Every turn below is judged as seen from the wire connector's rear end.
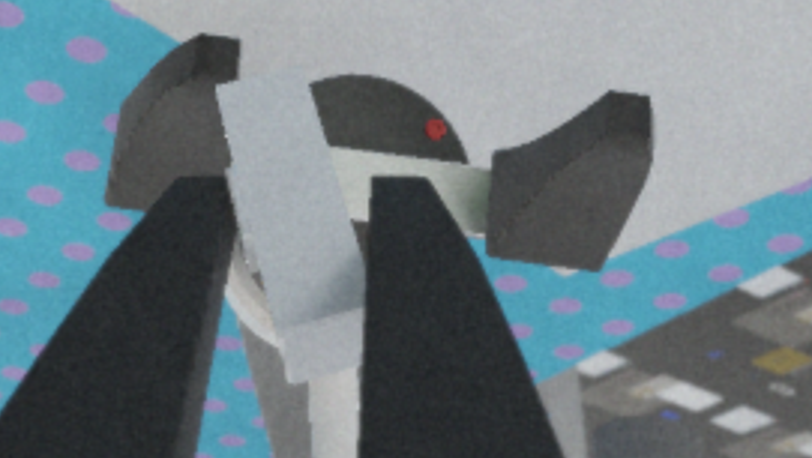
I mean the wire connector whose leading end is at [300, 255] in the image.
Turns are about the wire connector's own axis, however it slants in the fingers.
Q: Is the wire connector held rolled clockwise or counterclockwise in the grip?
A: Counterclockwise
